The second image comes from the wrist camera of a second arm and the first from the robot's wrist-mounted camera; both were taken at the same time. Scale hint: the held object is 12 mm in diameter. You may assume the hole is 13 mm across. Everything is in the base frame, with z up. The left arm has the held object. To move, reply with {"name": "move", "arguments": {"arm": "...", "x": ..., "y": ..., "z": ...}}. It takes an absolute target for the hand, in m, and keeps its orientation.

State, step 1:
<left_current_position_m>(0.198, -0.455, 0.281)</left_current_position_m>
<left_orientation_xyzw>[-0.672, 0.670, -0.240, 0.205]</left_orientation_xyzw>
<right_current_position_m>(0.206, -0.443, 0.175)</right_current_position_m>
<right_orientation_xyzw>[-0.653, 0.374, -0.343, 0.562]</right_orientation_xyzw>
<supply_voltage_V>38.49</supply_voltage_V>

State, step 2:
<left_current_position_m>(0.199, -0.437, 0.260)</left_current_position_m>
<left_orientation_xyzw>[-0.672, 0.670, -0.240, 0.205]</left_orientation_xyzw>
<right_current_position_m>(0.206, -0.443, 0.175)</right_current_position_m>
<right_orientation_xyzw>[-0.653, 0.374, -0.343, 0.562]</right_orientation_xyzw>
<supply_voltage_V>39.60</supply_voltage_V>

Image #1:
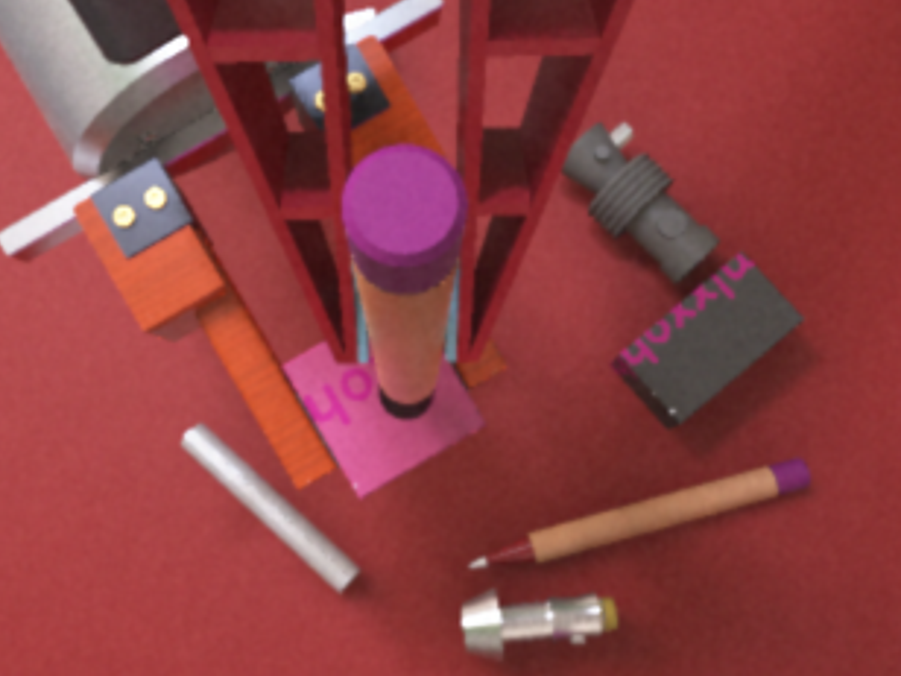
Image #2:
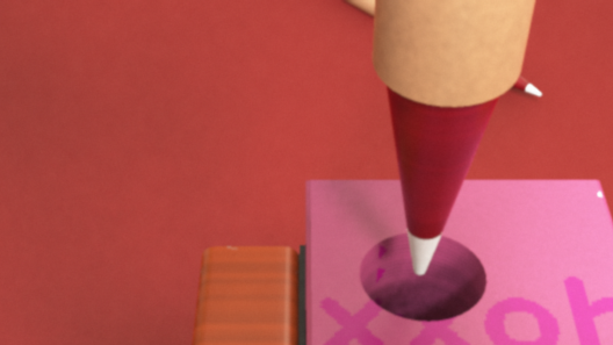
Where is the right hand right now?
(0.206, -0.443, 0.175)
